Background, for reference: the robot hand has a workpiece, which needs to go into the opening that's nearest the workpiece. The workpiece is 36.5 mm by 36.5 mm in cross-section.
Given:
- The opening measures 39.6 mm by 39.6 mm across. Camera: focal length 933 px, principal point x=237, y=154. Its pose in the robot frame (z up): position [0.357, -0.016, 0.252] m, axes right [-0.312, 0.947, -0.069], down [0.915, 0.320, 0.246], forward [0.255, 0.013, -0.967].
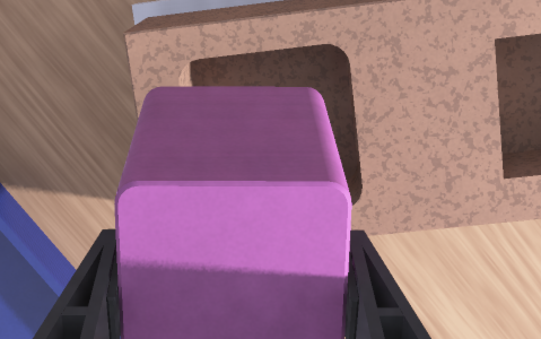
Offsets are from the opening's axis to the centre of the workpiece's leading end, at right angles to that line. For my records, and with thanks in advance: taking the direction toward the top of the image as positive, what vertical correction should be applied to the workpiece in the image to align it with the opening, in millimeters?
+1.5 mm
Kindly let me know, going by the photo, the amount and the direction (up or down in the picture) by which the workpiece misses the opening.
Down, 1.5 mm
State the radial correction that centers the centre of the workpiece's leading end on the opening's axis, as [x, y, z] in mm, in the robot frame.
[-3.6, 6.2, 0.0]
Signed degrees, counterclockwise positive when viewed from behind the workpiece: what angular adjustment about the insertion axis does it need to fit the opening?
+8
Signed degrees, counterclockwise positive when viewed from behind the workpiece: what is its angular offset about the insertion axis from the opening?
-8
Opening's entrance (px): x=271, y=135
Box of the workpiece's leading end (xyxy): [146, 88, 321, 245]
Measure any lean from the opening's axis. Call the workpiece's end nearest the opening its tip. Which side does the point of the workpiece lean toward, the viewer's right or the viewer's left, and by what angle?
The viewer's left, 4°
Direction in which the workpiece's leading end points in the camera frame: [0.00, -0.37, 0.93]
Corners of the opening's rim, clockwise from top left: x=175, y=61, x=347, y=41, x=364, y=207, x=199, y=224
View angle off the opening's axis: 13 degrees
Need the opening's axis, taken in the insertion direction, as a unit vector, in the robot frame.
[0.00, 0.00, -1.00]
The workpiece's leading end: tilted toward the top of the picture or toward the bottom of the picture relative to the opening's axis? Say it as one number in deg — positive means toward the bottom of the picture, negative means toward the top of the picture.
-7
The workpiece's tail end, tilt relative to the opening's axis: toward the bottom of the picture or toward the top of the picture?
Down
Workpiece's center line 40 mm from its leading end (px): x=233, y=260
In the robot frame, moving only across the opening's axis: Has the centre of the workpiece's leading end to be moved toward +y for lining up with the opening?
Yes
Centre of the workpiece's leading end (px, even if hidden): x=233, y=169
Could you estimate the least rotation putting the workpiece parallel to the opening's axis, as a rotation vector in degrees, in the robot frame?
[6, -6, 0]
